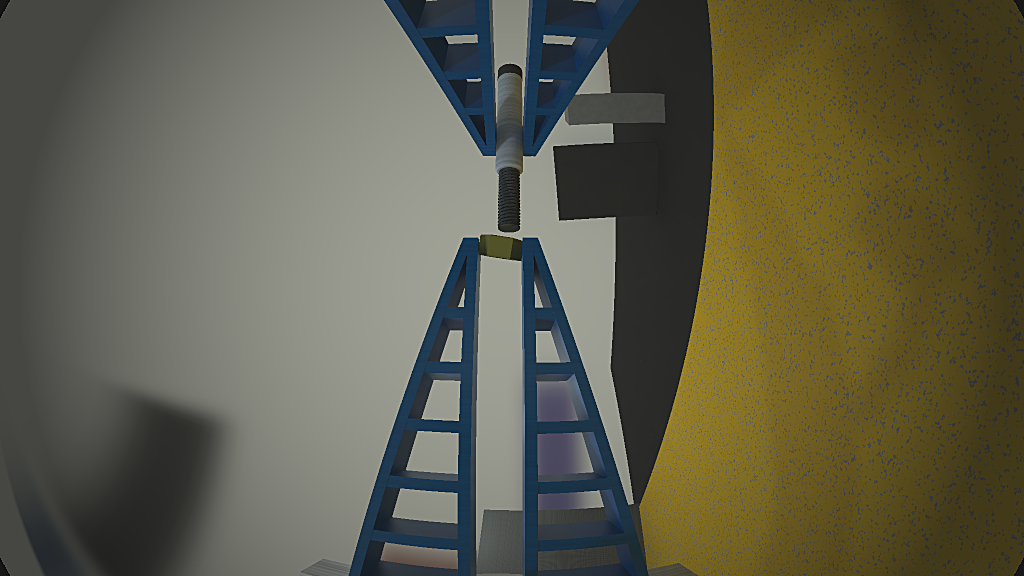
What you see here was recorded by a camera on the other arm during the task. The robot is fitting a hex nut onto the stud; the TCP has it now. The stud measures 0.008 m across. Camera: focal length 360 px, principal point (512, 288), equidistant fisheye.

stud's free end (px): (508, 229)
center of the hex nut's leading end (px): (502, 237)
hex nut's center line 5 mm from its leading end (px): (500, 252)
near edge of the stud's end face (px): (509, 225)
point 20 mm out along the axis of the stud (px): (508, 286)
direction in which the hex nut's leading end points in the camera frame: [0.15, -0.99, -0.05]
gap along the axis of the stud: 4.3 mm
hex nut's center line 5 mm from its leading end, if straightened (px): (502, 252)
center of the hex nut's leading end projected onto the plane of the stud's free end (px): (502, 225)

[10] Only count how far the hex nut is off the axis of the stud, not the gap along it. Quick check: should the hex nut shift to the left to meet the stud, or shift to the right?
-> It should shift to the right.

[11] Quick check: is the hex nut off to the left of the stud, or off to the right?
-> It's off to the left.

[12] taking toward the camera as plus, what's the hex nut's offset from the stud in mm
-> +3.6 mm

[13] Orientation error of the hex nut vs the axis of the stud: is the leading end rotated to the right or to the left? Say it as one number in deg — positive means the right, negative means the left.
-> 8

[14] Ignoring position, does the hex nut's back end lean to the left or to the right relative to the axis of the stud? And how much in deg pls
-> left, 8 degrees

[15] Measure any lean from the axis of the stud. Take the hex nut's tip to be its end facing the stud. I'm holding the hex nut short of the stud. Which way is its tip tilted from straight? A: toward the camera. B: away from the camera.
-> A

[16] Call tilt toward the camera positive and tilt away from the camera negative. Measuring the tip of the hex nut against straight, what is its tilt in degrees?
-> +14°
